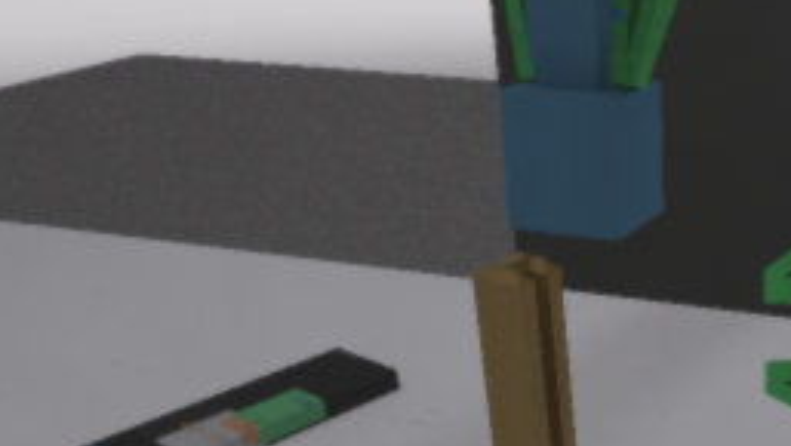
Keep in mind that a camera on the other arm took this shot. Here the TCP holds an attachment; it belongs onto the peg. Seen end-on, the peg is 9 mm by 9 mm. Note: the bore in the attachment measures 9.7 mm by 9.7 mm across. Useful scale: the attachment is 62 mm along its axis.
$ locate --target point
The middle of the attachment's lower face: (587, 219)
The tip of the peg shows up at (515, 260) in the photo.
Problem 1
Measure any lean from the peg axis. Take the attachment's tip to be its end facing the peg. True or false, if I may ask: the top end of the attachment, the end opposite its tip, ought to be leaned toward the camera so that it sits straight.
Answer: True
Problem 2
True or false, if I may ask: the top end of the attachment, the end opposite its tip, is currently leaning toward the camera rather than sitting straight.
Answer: False
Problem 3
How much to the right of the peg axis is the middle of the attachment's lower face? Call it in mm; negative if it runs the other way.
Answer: 10.9
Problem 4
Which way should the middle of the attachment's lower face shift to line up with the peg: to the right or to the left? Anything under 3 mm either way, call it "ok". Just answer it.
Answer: left
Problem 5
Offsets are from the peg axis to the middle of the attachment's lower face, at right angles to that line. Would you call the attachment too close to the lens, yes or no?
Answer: No
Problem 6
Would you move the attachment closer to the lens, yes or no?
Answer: Yes
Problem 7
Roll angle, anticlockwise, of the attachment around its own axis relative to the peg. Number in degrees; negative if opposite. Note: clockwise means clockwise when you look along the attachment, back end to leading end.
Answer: 14
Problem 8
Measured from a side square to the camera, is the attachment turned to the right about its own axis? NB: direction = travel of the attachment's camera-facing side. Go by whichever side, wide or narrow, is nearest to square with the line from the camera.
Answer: no
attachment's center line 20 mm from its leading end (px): (581, 83)
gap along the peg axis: 3.1 mm
